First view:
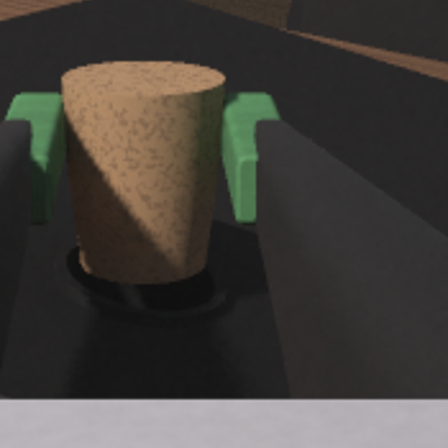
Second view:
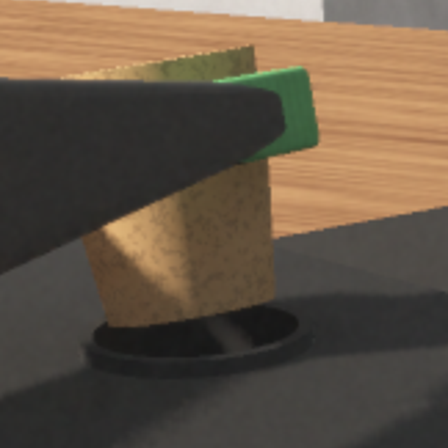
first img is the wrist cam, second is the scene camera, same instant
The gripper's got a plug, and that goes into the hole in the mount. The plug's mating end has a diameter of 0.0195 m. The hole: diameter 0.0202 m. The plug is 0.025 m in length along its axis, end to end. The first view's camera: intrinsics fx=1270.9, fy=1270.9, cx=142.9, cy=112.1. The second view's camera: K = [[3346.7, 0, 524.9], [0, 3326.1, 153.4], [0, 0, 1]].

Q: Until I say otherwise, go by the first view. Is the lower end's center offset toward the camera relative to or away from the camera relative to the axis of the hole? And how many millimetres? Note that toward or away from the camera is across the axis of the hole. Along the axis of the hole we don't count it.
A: Toward, 0.2 mm
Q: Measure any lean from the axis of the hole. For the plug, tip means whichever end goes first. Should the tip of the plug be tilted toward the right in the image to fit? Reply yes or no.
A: no
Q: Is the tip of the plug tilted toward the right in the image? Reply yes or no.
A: yes
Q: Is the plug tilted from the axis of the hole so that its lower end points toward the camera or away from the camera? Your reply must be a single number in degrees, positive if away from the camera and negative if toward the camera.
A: -3.5
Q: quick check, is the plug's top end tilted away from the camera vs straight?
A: yes
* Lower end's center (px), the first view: [143, 261]
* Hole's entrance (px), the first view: [141, 272]
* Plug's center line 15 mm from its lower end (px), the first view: [143, 151]
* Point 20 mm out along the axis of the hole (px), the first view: [171, 133]
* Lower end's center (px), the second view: [192, 311]
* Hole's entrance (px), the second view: [195, 329]
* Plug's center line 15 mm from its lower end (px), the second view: [166, 161]
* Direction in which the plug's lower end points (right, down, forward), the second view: [0.17, 0.98, 0.05]
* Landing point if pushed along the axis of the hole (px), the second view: [193, 329]
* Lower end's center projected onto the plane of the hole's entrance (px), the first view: [140, 273]
